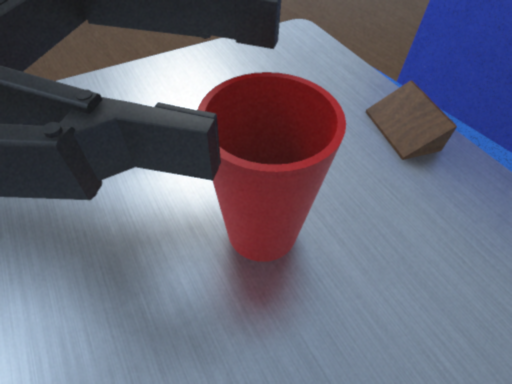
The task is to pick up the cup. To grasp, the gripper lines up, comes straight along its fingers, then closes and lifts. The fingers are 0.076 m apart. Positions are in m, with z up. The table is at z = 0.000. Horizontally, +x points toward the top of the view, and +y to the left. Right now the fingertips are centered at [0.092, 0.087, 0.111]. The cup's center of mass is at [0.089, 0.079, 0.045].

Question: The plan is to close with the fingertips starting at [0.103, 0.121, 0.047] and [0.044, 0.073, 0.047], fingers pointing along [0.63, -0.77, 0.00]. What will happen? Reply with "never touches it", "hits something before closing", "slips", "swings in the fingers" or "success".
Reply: slips
